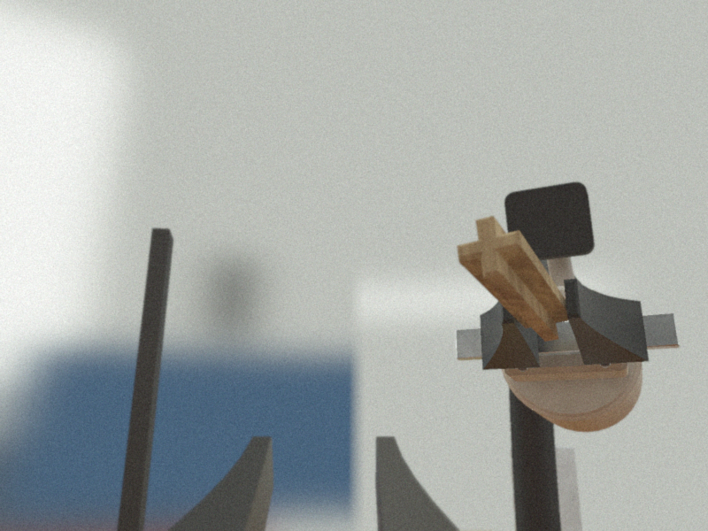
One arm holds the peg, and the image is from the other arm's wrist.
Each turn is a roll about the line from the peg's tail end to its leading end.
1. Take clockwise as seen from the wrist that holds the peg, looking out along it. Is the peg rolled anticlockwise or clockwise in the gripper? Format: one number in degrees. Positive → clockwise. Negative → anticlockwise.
5
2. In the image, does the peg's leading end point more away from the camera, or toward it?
Toward
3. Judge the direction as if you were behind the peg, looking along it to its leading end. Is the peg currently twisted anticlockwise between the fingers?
No
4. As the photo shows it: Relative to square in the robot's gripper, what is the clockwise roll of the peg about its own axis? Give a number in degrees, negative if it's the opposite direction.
-5
